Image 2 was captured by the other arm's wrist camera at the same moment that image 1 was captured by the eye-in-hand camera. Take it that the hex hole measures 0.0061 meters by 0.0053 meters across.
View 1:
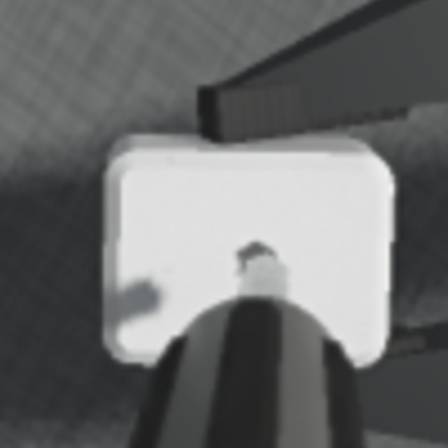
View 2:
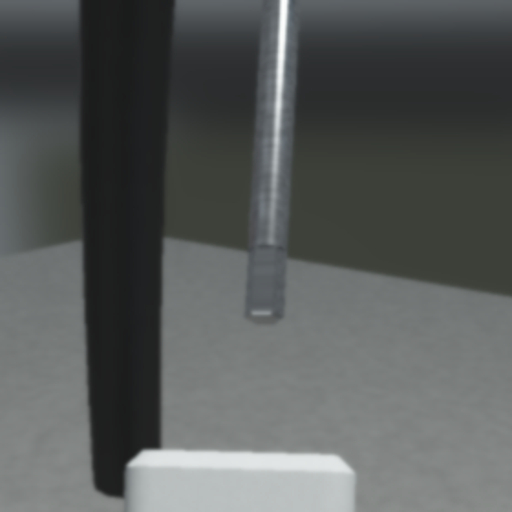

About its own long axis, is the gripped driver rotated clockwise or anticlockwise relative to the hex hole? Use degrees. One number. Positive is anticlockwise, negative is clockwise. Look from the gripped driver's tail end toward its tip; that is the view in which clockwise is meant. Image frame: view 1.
-7

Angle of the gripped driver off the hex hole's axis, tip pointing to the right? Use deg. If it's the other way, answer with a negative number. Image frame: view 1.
5

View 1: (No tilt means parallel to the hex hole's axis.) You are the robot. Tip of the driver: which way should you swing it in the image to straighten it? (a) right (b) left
b

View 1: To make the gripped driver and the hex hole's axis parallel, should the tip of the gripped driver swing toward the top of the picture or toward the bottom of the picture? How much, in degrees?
1 deg up

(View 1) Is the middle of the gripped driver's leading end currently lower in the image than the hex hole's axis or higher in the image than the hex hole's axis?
higher

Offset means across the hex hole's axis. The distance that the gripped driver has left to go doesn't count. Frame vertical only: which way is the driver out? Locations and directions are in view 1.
Toward the top
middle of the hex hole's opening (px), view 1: (254, 264)
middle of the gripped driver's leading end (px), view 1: (265, 275)
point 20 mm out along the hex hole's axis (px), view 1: (265, 293)
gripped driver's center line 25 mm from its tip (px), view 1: (262, 312)
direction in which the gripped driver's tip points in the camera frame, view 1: [0.11, -0.17, 0.98]
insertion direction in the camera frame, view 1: [0.03, -0.20, 0.98]
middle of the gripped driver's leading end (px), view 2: (264, 319)
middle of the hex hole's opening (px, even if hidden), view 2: (243, 461)
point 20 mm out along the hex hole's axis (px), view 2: (247, 320)
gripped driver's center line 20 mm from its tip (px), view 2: (271, 188)
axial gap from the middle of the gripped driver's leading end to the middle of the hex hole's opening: 20.2 mm
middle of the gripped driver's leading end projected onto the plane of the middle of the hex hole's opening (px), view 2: (259, 462)
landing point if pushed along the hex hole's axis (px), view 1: (254, 247)

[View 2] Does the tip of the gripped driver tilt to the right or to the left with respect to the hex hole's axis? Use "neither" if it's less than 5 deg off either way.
neither

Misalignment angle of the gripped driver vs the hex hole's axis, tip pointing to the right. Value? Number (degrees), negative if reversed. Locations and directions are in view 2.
-1
